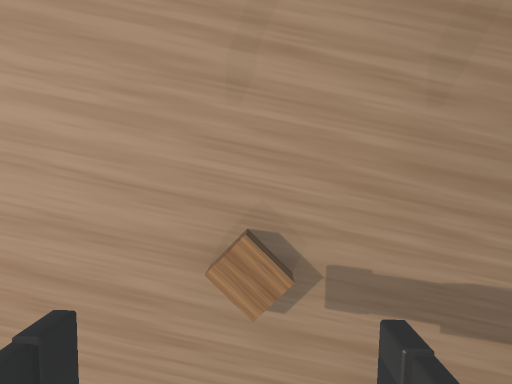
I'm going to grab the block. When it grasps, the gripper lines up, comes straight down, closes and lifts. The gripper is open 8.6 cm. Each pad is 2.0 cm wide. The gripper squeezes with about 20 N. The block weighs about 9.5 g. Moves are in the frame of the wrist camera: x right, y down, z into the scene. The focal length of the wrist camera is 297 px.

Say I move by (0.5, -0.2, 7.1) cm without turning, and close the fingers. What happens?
It's held firmly, and lifts cleanly.
